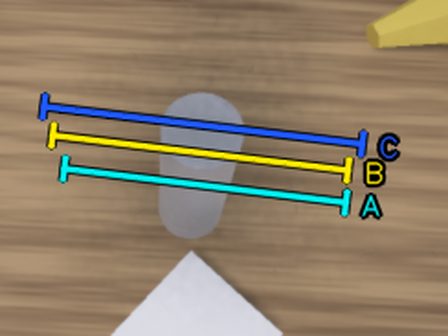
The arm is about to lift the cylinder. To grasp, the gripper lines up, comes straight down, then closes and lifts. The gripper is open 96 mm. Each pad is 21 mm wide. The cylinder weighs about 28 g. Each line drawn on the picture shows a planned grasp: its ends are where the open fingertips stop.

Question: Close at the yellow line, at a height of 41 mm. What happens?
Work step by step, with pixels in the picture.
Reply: Open fingertips: (52, 135) and (347, 170)
Way in: clear.
The fingers overlap it by 31 mm from their tips.
Width at the pads: 22 mm
Once gripped, the pads press on it head-on.
Weight: about 28 g
Center of mass: (195, 175), 5 mm horizontally from the middle of where it's gripped
The pads can hold that.
Answer: It's held firmly, and lifts cleanly.
